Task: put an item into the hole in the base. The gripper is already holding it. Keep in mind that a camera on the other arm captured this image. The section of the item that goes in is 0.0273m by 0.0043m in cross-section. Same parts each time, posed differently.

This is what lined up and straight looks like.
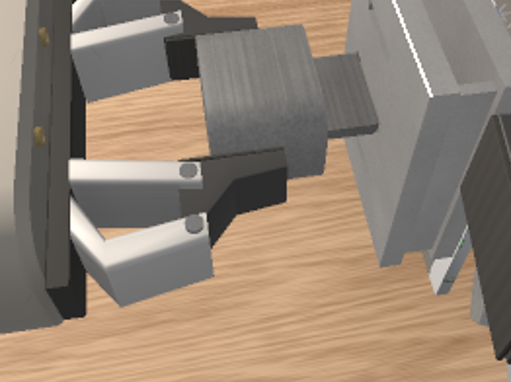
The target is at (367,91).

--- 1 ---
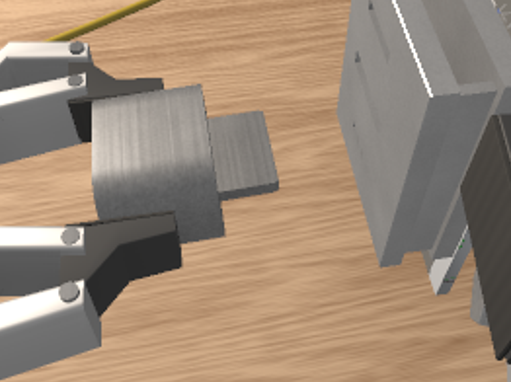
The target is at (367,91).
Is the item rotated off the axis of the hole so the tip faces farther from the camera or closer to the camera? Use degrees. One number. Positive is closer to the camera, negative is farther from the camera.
1.8

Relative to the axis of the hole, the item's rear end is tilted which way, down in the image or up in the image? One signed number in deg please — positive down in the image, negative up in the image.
2.2

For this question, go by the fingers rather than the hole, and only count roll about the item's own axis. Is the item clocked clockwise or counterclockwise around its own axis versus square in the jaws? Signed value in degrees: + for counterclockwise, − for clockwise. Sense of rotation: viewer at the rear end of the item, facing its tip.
-0.2
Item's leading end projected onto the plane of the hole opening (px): (373,135)

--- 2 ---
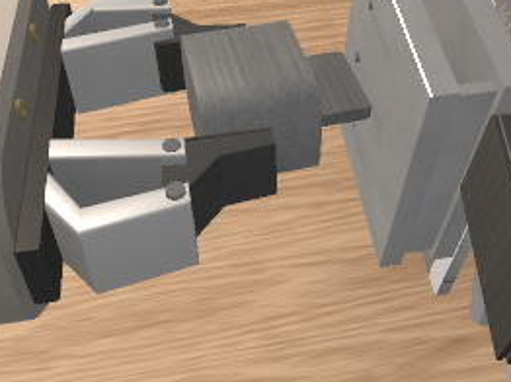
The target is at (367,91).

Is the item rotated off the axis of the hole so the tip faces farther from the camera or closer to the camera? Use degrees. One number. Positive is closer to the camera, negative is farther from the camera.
-3.7

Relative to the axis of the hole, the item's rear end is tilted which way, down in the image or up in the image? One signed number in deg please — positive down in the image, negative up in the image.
2.5

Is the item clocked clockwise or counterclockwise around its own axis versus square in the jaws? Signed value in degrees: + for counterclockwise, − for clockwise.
-1.7
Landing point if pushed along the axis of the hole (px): (366,81)

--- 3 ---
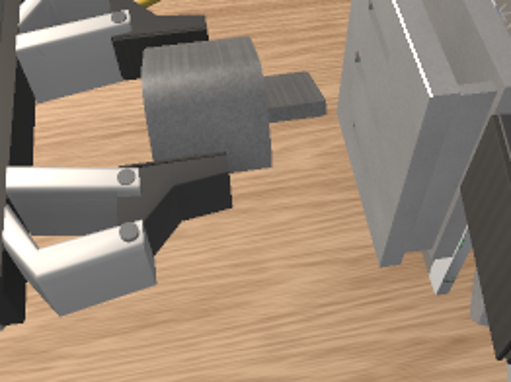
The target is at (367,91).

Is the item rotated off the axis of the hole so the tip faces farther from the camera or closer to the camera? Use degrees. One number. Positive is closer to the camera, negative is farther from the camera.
0.7

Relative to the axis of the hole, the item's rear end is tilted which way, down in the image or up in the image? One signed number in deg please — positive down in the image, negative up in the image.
0.6

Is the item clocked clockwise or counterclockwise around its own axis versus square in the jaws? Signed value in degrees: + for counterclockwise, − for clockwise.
30.7
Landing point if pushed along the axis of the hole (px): (367,85)
